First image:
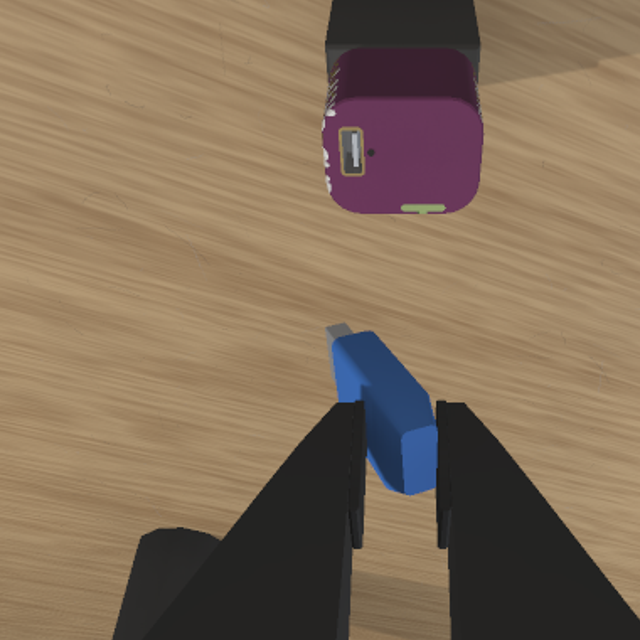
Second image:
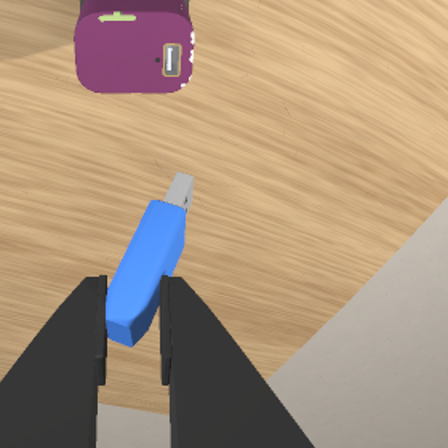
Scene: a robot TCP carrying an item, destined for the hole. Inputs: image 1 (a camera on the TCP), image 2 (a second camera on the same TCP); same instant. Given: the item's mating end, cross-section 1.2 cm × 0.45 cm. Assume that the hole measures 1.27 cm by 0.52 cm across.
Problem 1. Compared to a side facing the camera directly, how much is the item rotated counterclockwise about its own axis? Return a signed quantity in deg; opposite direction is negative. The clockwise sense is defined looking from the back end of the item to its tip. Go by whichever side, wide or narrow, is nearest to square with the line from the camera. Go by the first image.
-26.5

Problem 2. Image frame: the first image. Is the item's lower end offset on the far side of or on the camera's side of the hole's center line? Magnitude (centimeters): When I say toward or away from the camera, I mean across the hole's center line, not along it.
Camera's side, 0.1 cm

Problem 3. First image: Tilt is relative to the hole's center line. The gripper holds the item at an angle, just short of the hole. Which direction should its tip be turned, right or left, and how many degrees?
Right, 19.8 degrees

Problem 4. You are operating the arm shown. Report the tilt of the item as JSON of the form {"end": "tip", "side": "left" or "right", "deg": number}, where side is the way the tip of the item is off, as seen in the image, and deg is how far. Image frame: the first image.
{"end": "tip", "side": "left", "deg": 19.8}

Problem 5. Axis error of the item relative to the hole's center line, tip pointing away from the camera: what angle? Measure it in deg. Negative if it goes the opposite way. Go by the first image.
19.6

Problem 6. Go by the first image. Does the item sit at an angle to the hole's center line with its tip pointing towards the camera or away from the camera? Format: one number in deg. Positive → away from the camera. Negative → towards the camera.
19.6

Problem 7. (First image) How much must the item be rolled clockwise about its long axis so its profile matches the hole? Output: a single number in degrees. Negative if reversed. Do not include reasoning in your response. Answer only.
0.0
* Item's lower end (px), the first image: (338, 350)
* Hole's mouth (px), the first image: (351, 152)
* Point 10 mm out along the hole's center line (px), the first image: (350, 171)
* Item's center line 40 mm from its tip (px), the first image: (412, 450)
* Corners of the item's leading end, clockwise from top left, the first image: (324, 326), (345, 321), (351, 373), (331, 377)
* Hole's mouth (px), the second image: (171, 60)
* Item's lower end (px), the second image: (185, 187)
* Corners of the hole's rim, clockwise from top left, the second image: (165, 45), (179, 45), (178, 74), (164, 74)
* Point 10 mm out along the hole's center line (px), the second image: (173, 70)
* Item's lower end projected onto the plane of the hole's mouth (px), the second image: (169, 61)
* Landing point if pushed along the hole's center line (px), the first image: (355, 151)

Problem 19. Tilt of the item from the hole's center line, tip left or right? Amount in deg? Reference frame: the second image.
Right, 24.7 degrees
